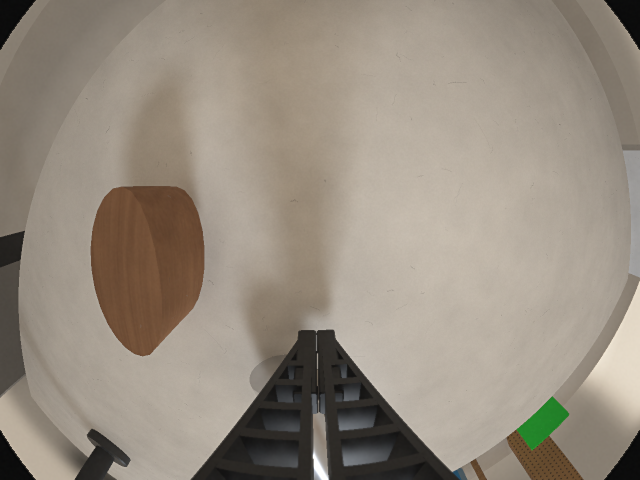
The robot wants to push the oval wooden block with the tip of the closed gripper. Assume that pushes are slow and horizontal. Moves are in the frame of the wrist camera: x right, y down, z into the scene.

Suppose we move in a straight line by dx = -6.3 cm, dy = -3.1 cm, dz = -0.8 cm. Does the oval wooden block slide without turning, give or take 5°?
Yes.

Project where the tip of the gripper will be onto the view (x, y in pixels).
(179, 274)

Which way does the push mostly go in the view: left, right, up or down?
left

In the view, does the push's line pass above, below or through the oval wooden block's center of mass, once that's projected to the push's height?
Through it
